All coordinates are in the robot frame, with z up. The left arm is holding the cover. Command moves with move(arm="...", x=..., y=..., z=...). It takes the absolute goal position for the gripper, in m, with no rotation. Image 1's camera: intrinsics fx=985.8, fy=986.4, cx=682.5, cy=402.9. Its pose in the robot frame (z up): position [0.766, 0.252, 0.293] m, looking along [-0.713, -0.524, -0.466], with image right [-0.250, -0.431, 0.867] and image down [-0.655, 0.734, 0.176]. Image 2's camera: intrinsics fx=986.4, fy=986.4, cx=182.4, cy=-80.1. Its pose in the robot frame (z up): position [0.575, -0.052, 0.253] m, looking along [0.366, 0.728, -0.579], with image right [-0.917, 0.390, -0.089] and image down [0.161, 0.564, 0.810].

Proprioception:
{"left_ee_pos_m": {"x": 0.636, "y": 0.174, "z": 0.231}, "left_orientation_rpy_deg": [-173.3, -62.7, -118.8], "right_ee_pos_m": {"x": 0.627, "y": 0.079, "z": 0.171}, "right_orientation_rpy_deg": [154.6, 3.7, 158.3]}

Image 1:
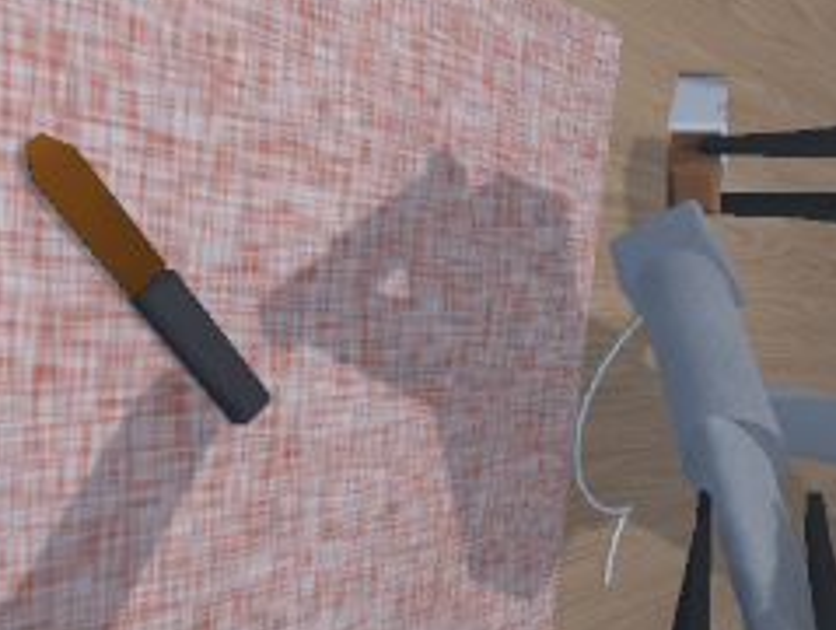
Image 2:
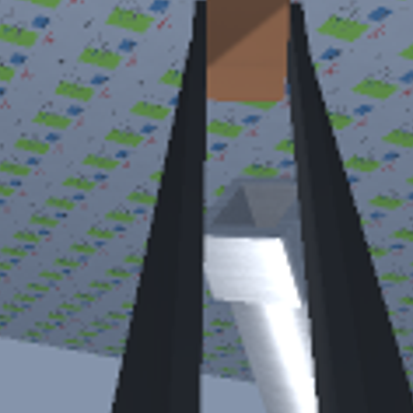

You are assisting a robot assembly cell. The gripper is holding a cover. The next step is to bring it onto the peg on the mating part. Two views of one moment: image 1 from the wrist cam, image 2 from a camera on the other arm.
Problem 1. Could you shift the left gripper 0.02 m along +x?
move(arm="left", x=0.656, y=0.174, z=0.231)
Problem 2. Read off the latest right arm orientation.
[154.6, 3.7, 158.3]
